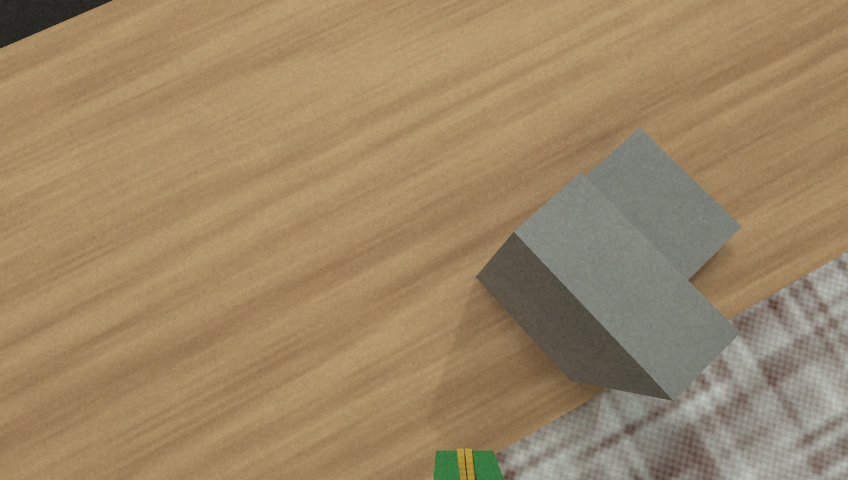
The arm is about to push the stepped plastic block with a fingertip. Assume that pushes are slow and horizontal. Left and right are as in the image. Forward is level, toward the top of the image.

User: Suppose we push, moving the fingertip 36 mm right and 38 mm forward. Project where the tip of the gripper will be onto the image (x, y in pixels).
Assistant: [628, 275]

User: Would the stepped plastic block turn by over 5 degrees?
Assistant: No

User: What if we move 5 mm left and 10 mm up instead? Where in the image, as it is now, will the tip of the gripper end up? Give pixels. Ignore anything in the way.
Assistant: [440, 477]

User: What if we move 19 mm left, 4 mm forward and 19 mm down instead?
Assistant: [375, 432]
